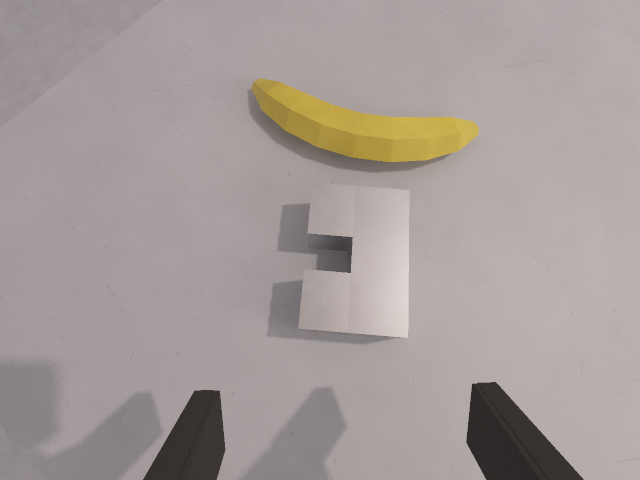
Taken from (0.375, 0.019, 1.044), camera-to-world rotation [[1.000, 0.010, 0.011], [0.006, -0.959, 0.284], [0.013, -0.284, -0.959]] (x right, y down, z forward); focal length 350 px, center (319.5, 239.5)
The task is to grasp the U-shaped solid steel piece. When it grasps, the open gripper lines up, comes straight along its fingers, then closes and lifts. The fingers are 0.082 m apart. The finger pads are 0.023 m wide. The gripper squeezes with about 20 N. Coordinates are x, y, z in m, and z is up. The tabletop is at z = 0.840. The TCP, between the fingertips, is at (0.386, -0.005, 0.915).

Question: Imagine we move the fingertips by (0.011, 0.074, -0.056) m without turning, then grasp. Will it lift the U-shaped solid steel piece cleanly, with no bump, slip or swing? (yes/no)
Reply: yes
